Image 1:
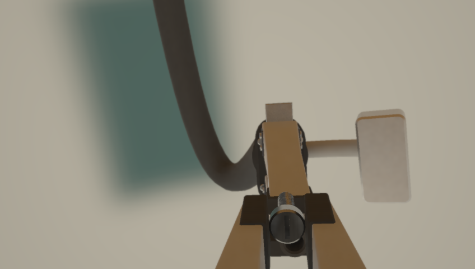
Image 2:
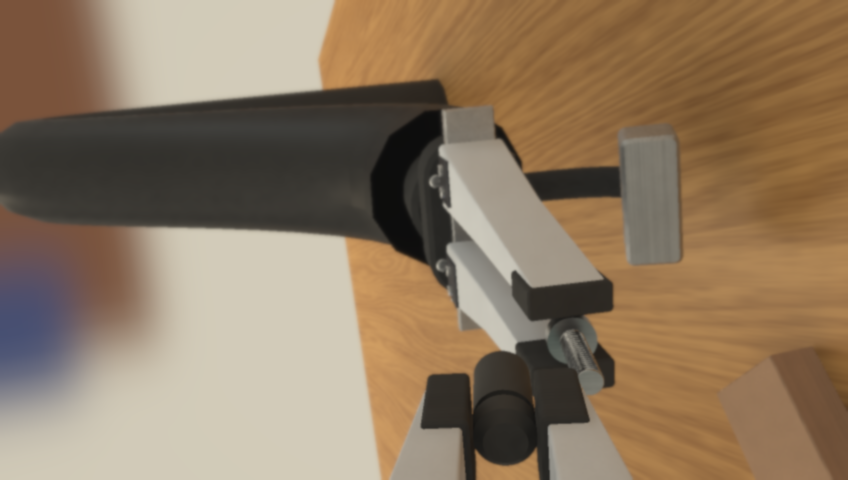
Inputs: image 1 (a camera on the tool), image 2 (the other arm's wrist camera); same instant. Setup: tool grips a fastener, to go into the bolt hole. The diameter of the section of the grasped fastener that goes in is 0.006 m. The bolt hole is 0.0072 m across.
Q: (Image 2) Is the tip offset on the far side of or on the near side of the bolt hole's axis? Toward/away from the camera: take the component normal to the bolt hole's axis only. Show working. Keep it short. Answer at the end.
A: Image 2: tip at (589, 382), bolt hole at (501, 376)
Image 1: tip at (285, 198), bolt hole at (294, 243)
Let g be the gap along the axis, d the offset away from image 2's camera, and s the offset to the right in image 2
s ≈ 17.1 mm
In image 2 it looks -2.1 mm out along the axis: 0.46 g - 0.88 d + 0.11 s = -2.1
In image 1 it looks -0.5 mm across the axis (right is positive): -0.97 d + 0.24 s = -0.5
Solving: g = 0.4 mm, d = 4.7 mm
So: Far side
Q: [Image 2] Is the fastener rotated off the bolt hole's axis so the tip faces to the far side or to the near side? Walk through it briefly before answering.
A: Tip at (589, 382)
20 mm back along its center line: (573, 343)
If it were straight, that would be at (577, 340)
The difference has a component of 2.2 px to the far side
At about 4.04 px/mm, that's 2.2 / 4.04 = 0.5 mm
Its back end leans asin(0.5 / 20) = 1° that way, so its tip points to the near side
So: Near side
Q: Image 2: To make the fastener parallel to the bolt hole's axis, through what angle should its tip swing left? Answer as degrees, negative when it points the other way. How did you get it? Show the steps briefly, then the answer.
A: Tip at (589, 382)
20 mm back along its center line: (573, 343)
If it were straight, that would be at (577, 340)
The difference has a component of 4.2 px left
At about 4.48 px/mm, that's 4.2 / 4.48 = 0.9 mm
Its back end leans asin(0.9 / 20) = 3° that way, so its tip points right
So: 3
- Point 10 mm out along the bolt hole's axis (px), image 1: (296, 254)
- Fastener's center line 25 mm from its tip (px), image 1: (287, 226)
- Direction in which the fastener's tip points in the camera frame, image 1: [0.10, -0.18, 0.98]
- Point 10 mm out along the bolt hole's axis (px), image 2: (500, 354)
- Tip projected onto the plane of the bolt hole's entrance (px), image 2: (590, 383)
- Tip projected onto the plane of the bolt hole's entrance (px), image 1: (285, 198)
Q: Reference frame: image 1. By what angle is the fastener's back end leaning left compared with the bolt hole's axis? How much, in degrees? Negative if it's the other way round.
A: 2
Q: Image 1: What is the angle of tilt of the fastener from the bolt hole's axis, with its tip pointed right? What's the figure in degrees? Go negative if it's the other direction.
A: 2
